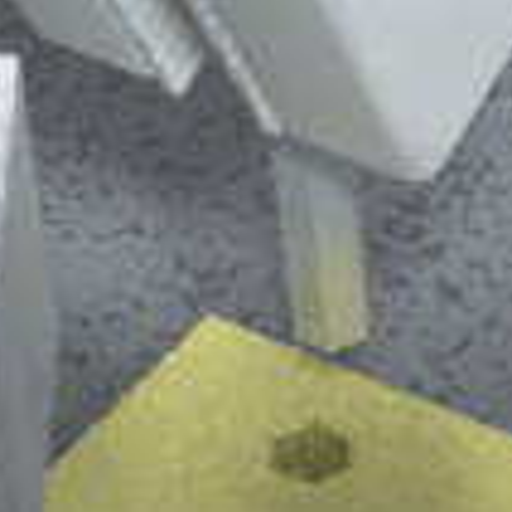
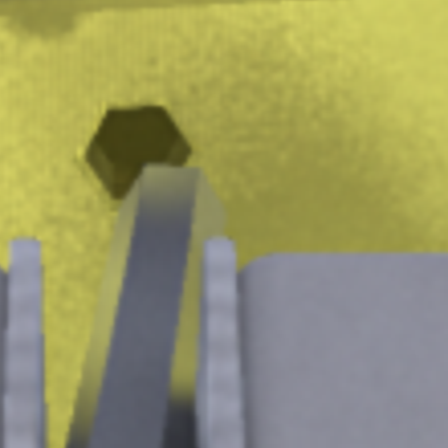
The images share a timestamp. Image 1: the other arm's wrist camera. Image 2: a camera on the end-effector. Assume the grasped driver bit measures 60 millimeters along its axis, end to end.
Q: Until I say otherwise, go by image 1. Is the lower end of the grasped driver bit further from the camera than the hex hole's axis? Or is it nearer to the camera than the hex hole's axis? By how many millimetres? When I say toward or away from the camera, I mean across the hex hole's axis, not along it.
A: 0 mm

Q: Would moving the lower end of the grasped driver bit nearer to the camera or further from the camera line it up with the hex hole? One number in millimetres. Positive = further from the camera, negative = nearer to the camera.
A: 0

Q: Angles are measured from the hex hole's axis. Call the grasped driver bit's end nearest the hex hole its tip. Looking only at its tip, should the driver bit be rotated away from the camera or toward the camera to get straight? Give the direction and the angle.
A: Away from the camera, 3°

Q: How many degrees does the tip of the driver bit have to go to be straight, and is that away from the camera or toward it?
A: 3°, away from the camera

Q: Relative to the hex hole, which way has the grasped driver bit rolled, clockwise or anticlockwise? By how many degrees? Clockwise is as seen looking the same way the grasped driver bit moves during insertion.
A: 3 degrees clockwise

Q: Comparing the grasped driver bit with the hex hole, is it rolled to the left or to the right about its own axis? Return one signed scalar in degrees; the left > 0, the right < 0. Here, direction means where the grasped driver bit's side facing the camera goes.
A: 3

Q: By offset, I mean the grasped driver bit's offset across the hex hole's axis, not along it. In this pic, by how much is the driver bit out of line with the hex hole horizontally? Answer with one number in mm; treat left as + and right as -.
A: -2 mm

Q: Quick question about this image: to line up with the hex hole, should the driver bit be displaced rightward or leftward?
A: It should be displaced leftward.

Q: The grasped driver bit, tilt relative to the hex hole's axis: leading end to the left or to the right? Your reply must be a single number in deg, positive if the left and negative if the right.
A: -5

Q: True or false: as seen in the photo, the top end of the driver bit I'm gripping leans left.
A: True

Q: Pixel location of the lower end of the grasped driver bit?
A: (333, 330)

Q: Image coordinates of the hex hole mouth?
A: (311, 448)

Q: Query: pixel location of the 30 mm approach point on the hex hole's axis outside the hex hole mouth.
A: (303, 174)

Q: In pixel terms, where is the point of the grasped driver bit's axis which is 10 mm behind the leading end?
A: (322, 234)

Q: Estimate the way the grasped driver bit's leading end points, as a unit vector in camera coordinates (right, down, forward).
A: [0.10, 0.82, 0.56]

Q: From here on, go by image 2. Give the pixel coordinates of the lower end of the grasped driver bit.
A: (172, 208)

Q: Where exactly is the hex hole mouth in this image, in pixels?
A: (138, 156)

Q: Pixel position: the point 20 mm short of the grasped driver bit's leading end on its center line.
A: (153, 328)

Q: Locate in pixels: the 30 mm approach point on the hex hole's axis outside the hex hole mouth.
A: (147, 316)

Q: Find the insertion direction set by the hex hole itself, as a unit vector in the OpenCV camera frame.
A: [0.00, -0.42, 0.91]

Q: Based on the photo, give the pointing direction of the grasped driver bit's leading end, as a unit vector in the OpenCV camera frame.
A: [0.09, -0.43, 0.90]

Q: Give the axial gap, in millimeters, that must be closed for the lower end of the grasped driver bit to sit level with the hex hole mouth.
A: 14 mm

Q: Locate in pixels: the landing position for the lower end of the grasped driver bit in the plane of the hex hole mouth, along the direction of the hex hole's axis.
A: (166, 142)

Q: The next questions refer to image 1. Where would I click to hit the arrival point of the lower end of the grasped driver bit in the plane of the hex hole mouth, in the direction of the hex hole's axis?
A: (336, 450)

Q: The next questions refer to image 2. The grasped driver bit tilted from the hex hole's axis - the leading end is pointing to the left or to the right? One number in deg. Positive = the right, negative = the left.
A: 5

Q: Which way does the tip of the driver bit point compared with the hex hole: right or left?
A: Right
